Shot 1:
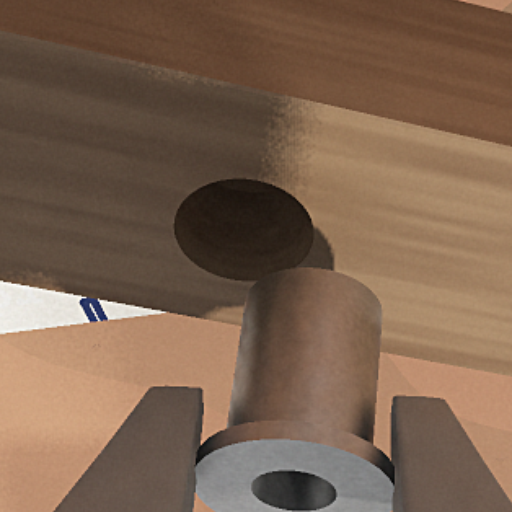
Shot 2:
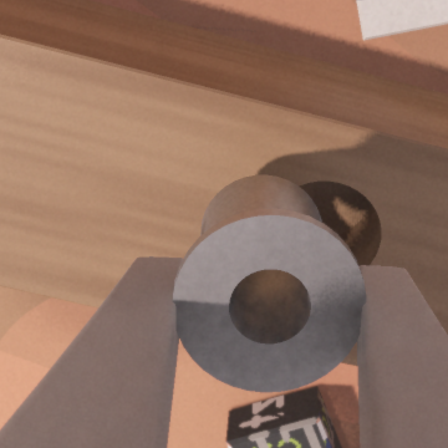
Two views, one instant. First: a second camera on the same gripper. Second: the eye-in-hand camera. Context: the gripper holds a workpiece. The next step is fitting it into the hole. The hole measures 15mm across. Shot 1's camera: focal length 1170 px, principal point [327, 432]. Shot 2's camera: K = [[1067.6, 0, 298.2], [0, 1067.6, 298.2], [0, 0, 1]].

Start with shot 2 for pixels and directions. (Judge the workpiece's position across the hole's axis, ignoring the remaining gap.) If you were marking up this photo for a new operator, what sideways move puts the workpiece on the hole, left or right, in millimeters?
Right, 7.6 mm

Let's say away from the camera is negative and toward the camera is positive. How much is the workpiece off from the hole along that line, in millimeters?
+4.0 mm

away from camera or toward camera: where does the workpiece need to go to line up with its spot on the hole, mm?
away from camera, 4.0 mm

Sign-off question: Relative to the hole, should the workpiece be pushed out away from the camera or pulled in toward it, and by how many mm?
Out away from the camera, 4.0 mm

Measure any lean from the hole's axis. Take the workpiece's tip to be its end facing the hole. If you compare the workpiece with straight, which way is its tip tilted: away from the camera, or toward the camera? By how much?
Away from the camera, 6 degrees

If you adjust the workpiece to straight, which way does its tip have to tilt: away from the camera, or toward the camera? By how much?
Toward the camera, 6 degrees

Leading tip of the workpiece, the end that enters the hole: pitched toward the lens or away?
Away

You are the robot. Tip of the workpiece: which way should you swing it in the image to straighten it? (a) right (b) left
a

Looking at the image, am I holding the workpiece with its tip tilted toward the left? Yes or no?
Yes
